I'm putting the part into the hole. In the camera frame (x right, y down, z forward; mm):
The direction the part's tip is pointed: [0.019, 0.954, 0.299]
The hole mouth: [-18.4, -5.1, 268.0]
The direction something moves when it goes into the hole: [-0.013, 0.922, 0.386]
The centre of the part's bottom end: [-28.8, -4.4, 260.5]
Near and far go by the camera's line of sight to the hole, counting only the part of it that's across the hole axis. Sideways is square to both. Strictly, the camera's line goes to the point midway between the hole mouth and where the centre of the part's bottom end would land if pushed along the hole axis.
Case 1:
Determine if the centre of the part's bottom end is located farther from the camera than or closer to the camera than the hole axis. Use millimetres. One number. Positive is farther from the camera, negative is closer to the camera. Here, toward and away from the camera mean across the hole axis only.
-6

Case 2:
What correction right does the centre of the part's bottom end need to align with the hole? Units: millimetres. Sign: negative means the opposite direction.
11

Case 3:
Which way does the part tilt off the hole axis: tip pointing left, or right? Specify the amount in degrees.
1° right

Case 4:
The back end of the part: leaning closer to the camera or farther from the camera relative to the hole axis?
Farther
